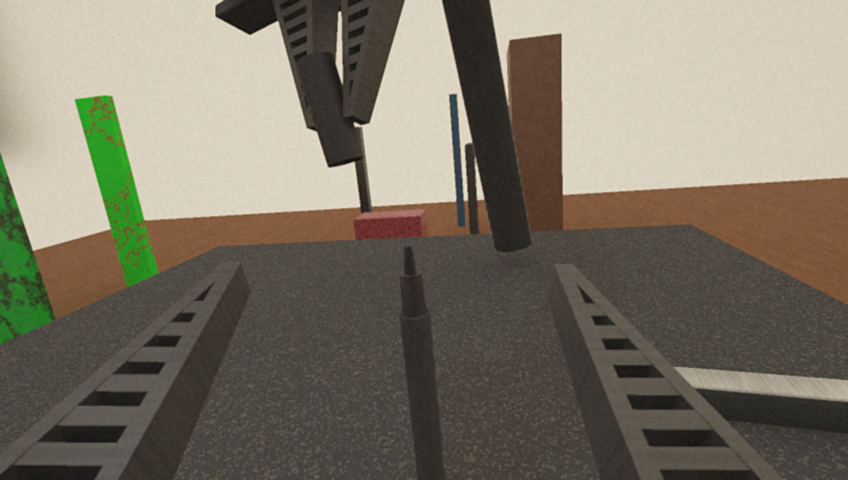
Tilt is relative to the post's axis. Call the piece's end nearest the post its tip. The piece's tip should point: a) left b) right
a

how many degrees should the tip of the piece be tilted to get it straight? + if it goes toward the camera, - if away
-9°

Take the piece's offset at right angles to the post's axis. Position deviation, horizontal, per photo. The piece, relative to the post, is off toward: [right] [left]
Left

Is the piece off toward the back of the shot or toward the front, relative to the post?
Toward the back
